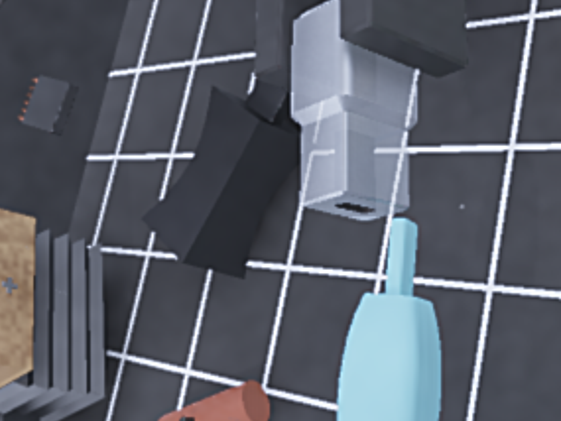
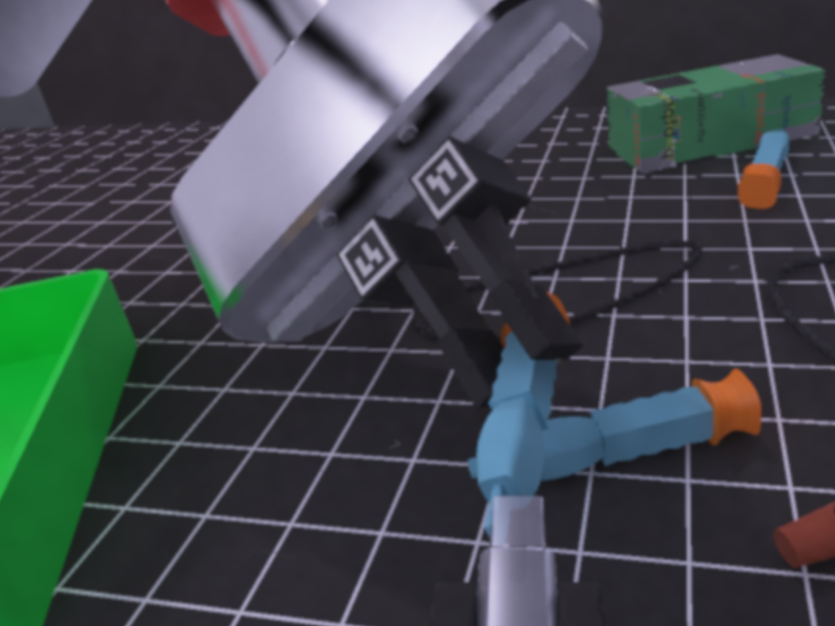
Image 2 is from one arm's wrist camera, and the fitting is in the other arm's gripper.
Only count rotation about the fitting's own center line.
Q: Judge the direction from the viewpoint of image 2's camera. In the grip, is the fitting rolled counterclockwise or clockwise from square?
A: Clockwise
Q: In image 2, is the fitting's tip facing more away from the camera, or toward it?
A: Toward
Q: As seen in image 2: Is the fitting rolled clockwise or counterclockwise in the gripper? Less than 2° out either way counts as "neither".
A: Clockwise
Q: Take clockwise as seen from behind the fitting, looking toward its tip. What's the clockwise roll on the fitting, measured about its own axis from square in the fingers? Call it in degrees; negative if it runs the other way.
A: -22
